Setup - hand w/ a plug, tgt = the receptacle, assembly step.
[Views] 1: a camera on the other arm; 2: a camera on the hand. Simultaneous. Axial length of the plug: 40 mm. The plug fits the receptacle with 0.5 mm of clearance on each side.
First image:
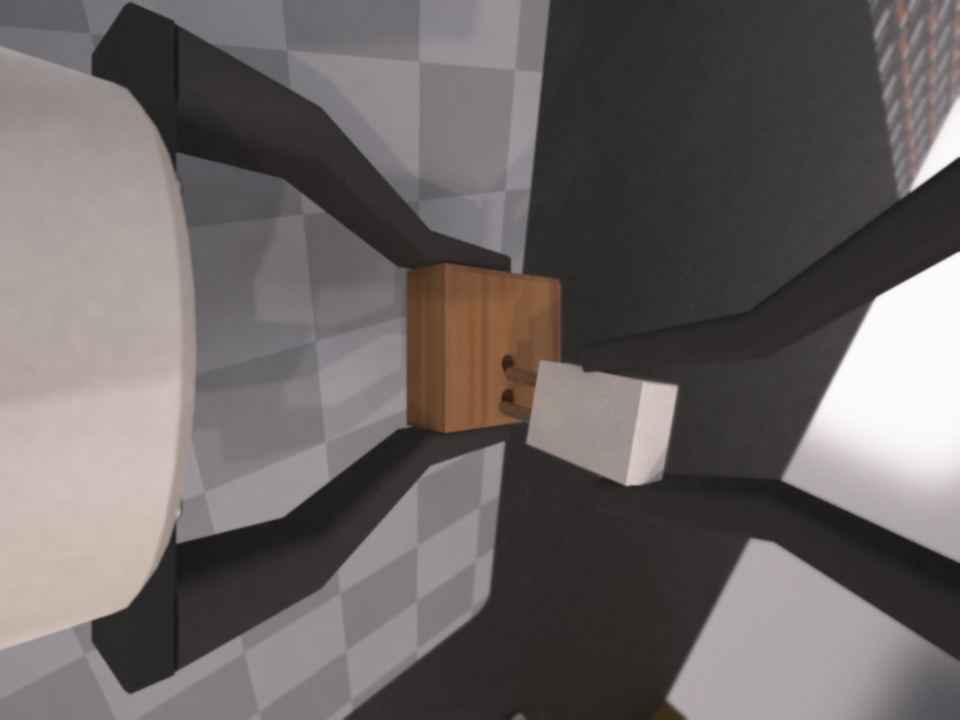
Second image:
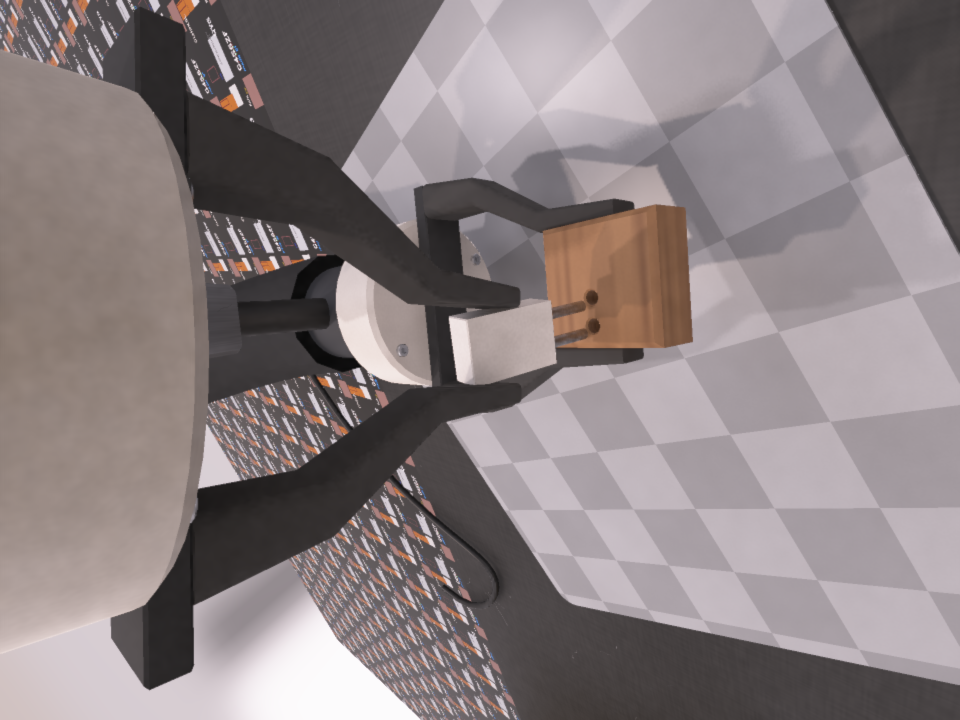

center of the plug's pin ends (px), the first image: (507, 390)
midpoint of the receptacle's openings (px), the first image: (509, 380)
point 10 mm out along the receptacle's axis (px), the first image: (542, 382)
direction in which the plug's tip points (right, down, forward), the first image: [-0.55, -0.11, 0.83]
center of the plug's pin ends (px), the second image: (583, 319)
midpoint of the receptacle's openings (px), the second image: (591, 311)
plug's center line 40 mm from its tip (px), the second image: (461, 351)
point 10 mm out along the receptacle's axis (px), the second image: (568, 314)
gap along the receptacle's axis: 1.5 mm
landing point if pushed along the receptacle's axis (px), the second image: (586, 319)
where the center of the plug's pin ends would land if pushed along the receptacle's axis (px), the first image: (502, 390)

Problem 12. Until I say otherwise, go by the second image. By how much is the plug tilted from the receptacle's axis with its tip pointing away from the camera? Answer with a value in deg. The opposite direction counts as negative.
-9

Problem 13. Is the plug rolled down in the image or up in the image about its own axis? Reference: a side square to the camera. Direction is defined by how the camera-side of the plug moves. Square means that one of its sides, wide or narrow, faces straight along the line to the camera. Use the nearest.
down

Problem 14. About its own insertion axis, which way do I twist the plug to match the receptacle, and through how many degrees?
Counterclockwise, through 6 degrees.

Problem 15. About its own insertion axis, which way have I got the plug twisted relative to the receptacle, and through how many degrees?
Clockwise, through 6 degrees.

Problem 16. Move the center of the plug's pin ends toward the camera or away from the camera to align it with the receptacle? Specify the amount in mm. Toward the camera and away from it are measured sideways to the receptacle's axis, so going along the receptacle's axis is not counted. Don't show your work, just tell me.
toward, 2.2 mm

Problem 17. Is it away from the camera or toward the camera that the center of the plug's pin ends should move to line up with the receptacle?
toward

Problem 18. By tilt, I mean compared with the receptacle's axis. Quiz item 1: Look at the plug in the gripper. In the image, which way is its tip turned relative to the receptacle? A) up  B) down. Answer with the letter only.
A

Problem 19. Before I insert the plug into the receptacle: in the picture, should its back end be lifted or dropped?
Lifted

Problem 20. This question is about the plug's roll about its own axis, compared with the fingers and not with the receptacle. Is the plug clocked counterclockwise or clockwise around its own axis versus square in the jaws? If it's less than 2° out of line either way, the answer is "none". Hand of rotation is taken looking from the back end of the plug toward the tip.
clockwise
